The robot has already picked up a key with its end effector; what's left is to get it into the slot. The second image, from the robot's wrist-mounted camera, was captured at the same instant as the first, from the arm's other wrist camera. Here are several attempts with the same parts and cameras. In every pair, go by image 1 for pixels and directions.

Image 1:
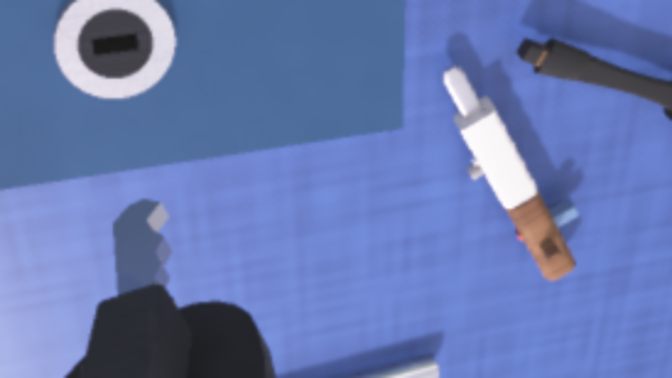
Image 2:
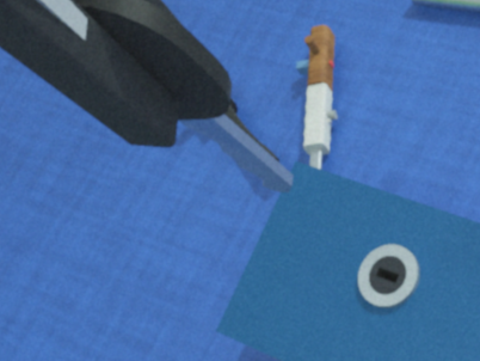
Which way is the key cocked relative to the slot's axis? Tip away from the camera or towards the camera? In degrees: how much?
2° away
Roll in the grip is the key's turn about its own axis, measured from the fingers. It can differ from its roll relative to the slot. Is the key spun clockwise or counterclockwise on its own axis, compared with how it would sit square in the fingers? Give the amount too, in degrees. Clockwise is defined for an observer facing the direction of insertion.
0°
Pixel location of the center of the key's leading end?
(140, 209)
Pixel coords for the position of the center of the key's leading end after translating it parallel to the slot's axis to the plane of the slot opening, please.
(98, 46)
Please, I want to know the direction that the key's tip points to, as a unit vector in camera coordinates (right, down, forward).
[-0.17, -0.55, 0.82]

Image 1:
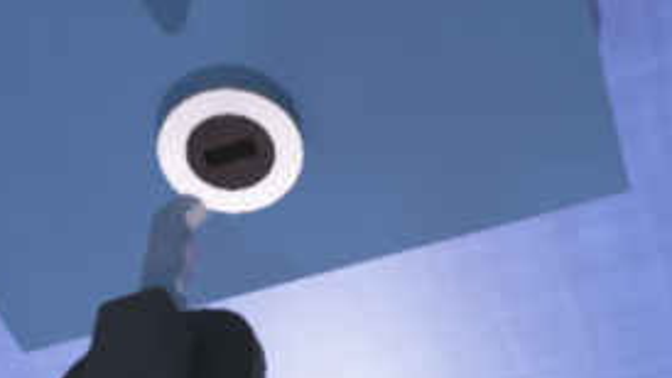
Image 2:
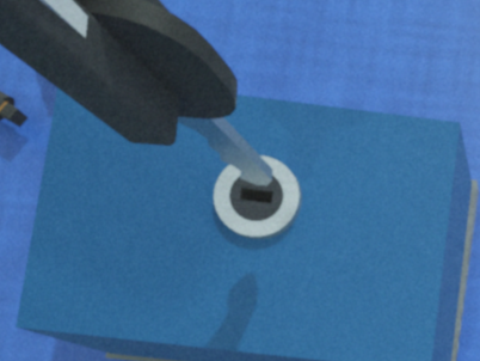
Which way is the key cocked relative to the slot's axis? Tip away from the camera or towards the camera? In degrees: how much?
2° away
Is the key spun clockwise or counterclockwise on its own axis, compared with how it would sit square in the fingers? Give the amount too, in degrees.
0°
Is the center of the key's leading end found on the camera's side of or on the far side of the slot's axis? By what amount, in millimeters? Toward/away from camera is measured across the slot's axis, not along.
2.7 mm to the far side
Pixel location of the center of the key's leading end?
(184, 202)
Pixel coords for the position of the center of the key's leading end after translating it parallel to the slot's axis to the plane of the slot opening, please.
(190, 162)
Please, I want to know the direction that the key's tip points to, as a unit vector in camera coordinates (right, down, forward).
[0.00, -0.58, 0.82]

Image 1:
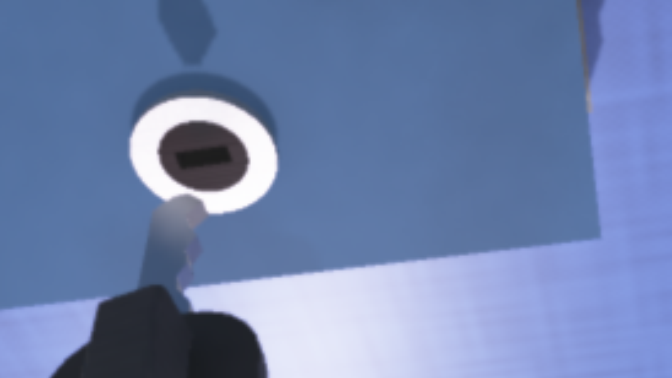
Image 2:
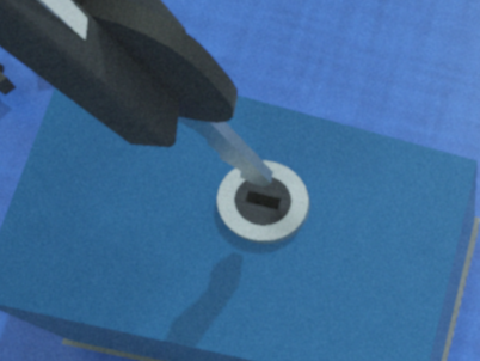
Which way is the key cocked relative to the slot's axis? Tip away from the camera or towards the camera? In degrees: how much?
9° away
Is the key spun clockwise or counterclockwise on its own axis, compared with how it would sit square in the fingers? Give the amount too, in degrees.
7° clockwise
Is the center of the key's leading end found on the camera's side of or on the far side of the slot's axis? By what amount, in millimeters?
2.0 mm to the far side
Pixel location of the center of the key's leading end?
(183, 201)
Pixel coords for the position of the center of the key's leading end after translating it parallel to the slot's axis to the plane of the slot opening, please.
(192, 165)
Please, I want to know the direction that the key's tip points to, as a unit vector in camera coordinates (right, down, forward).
[0.00, -0.58, 0.82]

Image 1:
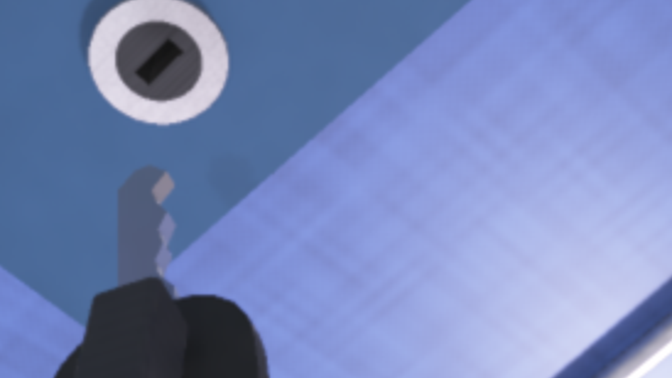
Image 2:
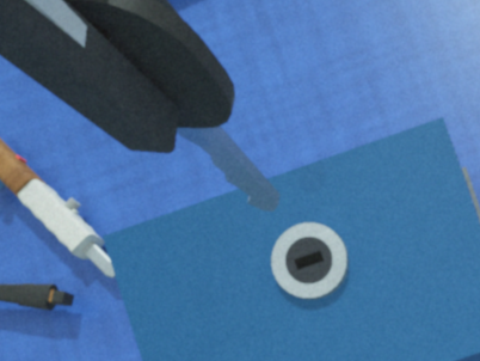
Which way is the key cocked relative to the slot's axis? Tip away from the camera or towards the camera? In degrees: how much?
6° towards
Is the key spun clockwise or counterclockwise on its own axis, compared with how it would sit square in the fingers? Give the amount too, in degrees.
0°
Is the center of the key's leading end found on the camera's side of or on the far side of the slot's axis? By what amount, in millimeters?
5.1 mm to the far side
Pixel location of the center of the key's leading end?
(146, 174)
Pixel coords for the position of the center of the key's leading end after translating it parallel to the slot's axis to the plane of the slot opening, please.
(160, 91)
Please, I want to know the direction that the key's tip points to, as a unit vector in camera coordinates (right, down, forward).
[-0.12, -0.66, 0.74]
